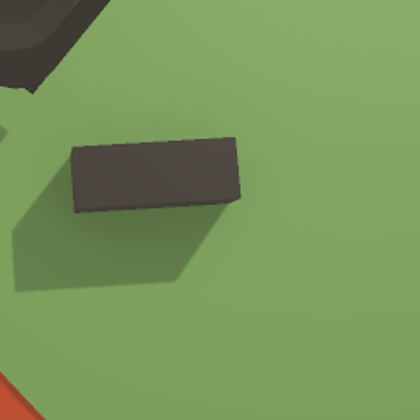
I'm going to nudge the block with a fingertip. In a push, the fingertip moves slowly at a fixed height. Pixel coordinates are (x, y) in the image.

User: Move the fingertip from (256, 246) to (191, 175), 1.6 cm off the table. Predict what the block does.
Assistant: It slides, and turns counterclockwise by about 25° (seen from above).
